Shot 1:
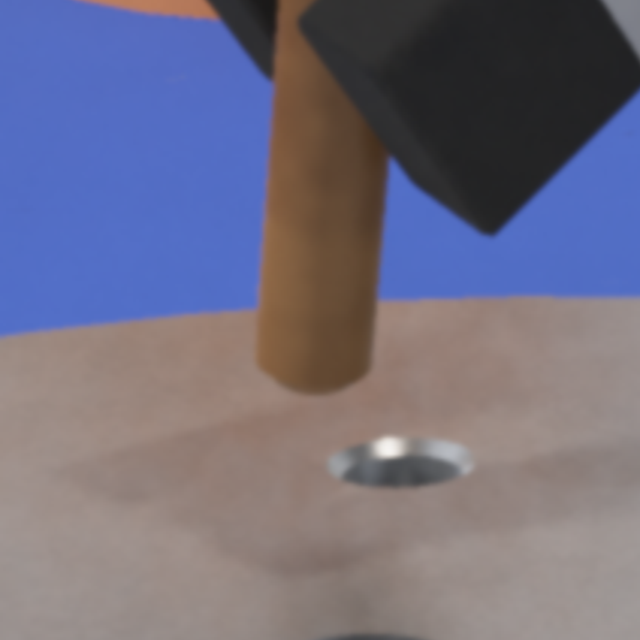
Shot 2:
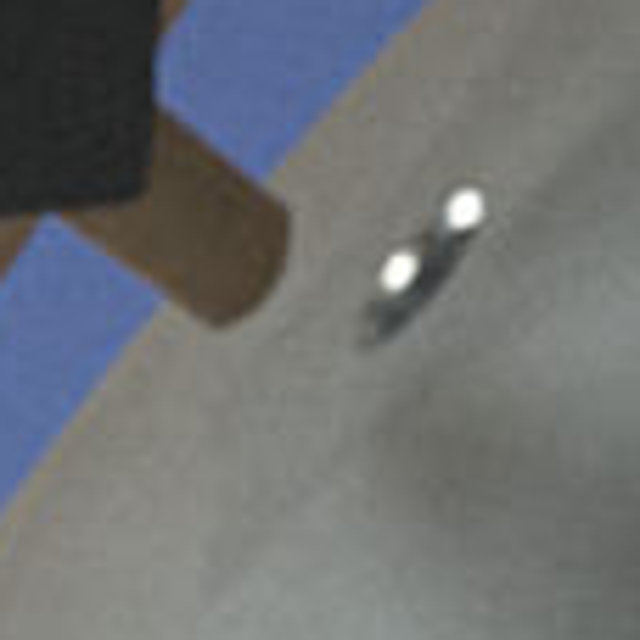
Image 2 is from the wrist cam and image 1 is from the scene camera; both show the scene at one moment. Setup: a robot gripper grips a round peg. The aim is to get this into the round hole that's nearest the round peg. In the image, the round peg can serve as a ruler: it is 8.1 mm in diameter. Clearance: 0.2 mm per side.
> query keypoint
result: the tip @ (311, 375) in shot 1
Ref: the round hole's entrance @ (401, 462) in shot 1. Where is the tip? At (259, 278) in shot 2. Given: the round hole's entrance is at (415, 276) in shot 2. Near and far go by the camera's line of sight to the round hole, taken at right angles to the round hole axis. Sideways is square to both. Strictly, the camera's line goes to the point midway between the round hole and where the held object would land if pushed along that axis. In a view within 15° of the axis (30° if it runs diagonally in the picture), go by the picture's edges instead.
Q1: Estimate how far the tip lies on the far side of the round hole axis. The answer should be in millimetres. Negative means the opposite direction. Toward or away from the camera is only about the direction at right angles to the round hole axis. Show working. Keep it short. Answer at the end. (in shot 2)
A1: Shot 2: tip at (259, 278), round hole at (415, 276)
Shot 1: tip at (311, 375), round hole at (401, 462)
Let g be the gap along the axis, d the offset away from shot 2's camera, and s the offset downward in shot 2
s ≈ 5.9 mm
In shot 2 it looks 8.0 mm out along the axis: 0.95 g + 0.32 d - 0.01 s = 8.0
In shot 1 it looks -5.8 mm across the axis (right is positive): -0.75 d - 0.66 s = -5.8
Solving: g = 7.6 mm, d = 2.5 mm
=> 2.5
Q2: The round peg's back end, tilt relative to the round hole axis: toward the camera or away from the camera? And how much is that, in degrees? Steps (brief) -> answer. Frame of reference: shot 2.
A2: If it were straight, the round peg would be seen about 74° from end-on
It's seen about 63° from end-on
Its back end leans 74 - 63 = 11° toward the camera, so its tip points away from the camera
=> 11° toward
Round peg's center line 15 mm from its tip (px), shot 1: (327, 179)
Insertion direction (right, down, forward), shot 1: [0.01, 0.94, 0.35]
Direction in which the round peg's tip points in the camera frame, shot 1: [-0.13, 0.85, 0.50]
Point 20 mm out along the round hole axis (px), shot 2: (187, 54)
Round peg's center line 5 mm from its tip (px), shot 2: (204, 236)
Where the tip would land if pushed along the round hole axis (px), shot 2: (339, 352)
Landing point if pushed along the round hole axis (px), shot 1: (317, 479)
